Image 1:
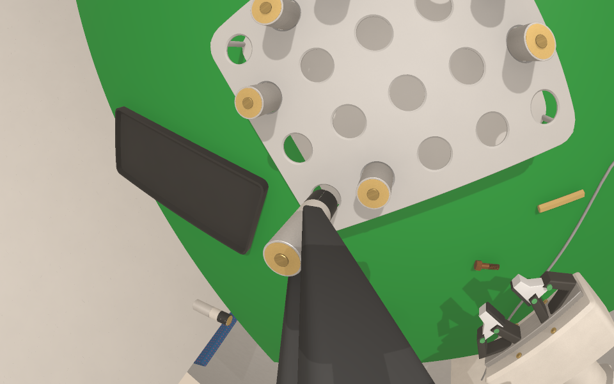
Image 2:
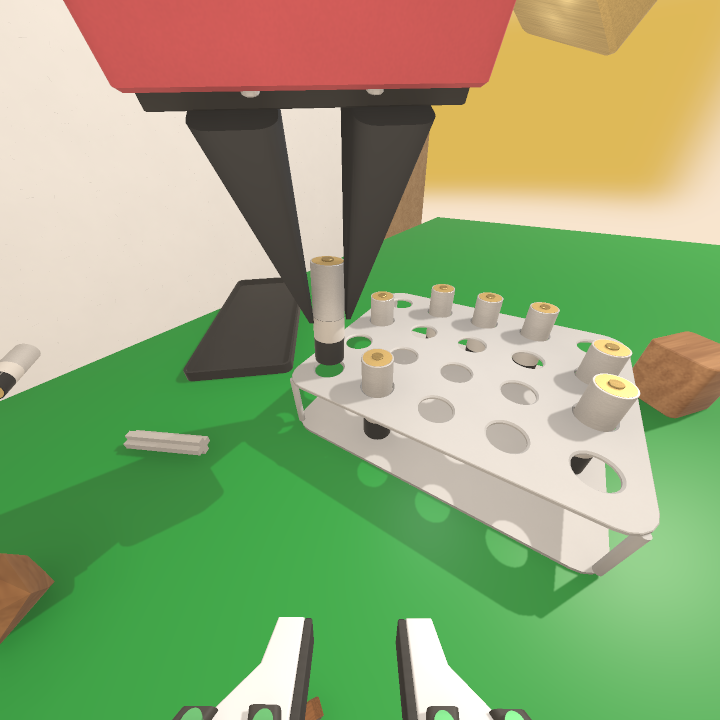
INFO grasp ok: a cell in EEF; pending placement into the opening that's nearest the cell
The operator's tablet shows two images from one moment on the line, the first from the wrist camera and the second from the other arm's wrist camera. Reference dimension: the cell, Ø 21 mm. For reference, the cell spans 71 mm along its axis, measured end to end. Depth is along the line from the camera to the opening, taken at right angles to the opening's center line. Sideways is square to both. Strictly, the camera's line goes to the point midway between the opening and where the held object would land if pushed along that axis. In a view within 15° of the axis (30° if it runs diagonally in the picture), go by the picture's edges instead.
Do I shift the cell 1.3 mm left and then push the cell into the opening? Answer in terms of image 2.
No. Swing the cell's back end 4.5 deg left, pivoting on its leading end. Then make that move, and guide it straight in.
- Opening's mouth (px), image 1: (325, 198)
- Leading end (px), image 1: (322, 203)
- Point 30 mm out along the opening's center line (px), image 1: (312, 219)
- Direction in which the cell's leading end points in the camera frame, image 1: [0.33, -0.35, 0.88]
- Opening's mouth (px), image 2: (329, 367)
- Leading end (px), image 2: (329, 357)
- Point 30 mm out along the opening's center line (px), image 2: (324, 333)
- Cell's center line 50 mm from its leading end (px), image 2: (328, 292)
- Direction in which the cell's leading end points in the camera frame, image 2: [-0.04, 0.82, 0.57]
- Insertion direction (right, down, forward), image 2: [0.03, 0.80, 0.60]
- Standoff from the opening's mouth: 9.2 mm
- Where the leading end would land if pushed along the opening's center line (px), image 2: (330, 367)
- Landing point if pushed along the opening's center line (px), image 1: (326, 197)
